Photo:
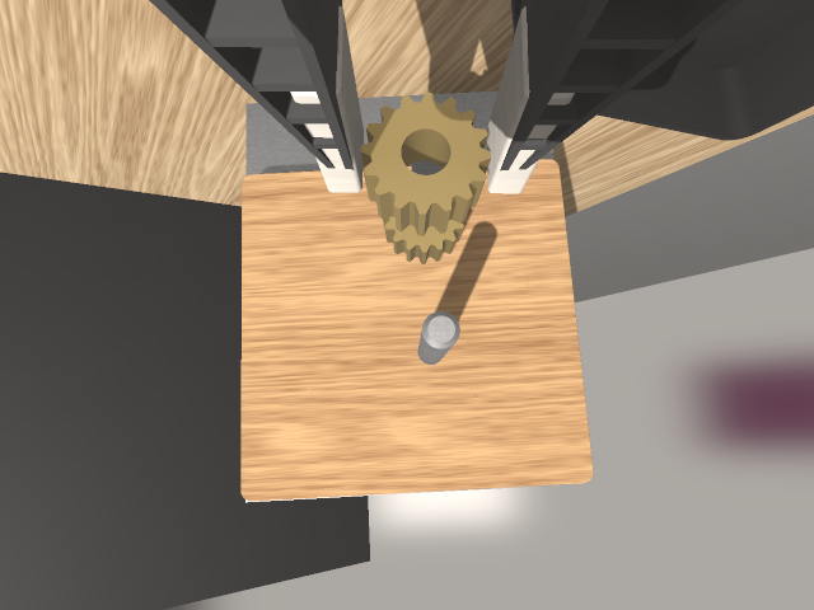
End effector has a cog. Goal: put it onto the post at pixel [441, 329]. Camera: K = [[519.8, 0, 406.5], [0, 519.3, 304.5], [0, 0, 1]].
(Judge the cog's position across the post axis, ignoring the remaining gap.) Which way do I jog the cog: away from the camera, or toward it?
toward

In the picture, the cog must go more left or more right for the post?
More right
